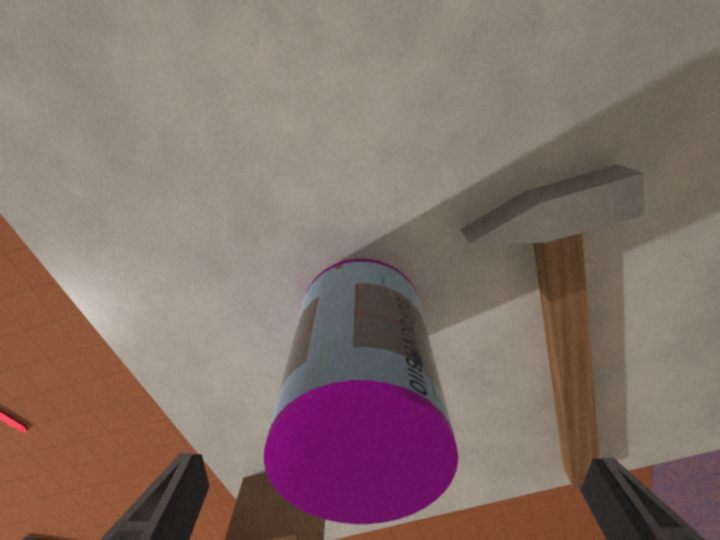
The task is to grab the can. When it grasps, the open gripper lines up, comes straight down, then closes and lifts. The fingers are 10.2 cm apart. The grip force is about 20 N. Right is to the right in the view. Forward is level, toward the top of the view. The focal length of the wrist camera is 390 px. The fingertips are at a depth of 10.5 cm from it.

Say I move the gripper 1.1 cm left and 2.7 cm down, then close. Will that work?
No.

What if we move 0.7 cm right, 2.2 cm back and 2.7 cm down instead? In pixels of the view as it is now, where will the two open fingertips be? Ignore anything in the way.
[263, 443] and [548, 446]

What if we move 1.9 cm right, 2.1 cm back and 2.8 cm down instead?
[298, 440] and [583, 443]

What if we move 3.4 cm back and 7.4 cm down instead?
[274, 379] and [488, 381]

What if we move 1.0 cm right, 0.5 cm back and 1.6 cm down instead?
[259, 436] and [587, 439]

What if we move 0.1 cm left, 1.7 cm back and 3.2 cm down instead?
[244, 421] and [525, 424]

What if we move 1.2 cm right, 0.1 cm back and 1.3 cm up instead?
[236, 518] and [660, 523]

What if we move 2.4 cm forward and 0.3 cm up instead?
[184, 409] and [616, 414]
